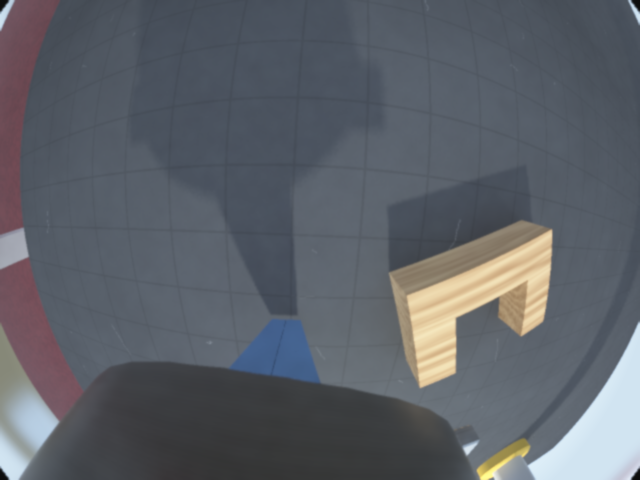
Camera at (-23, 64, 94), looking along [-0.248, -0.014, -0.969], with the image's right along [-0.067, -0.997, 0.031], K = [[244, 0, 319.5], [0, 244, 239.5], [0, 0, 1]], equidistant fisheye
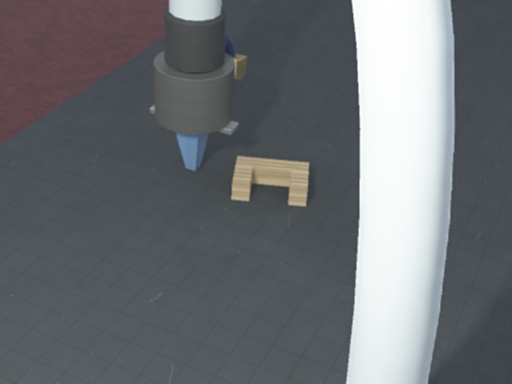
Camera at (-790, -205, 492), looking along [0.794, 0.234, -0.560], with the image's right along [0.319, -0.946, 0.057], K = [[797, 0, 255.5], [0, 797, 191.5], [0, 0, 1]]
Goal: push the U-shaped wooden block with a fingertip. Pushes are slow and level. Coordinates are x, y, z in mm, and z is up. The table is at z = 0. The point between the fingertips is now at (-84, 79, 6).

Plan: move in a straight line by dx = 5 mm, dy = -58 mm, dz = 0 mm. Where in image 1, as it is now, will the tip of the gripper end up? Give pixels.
(418, 305)

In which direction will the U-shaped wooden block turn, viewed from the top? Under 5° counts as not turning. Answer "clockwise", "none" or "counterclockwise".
none

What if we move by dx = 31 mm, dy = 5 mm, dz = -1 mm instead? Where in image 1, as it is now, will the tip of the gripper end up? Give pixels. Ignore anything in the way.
(265, 262)

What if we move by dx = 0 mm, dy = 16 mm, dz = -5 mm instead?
(253, 323)
